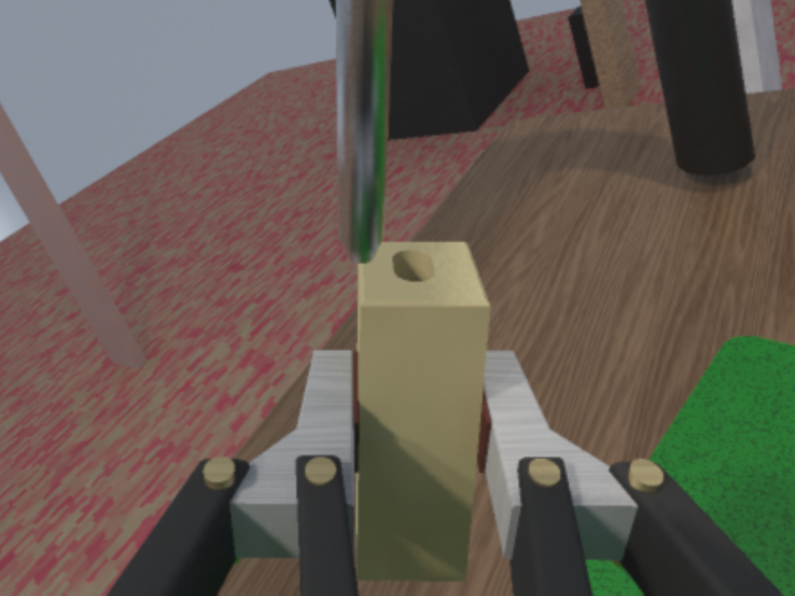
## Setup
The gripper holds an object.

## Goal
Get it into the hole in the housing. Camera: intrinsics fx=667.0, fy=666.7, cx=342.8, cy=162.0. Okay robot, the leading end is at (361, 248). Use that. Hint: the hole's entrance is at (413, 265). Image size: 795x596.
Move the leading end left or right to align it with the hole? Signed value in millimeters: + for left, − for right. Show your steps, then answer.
Leading end at (361, 248), hole at (413, 265)
Gap along the axis ≈ 20.4 mm
Pushed straight in, it lands at (359, 385)
Its miss has a component of 48.8 px left
Scale that way ≈ 6.43 px/mm
Offset = 48.8 / 6.43 = 7.6 mm
=> -7.6

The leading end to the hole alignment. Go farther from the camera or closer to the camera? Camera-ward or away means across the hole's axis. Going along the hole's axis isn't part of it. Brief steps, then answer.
Leading end at (361, 248), hole at (413, 265)
Gap along the axis ≈ 20.4 mm
Pushed straight in, it lands at (359, 385)
Its miss has a component of 119.9 px closer to the camera
Scale that way ≈ 3.57 px/mm
Offset = 119.9 / 3.57 = 33.6 mm
=> farther

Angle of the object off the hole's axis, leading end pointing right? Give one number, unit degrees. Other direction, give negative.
-1

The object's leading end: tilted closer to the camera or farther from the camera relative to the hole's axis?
farther
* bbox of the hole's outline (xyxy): [392, 250, 434, 281]
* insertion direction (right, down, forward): [0.00, 0.94, 0.34]
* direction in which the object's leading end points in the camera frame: [0.00, 0.85, 0.53]
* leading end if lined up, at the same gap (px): (417, 158)
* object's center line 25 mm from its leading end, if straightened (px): (363, 43)
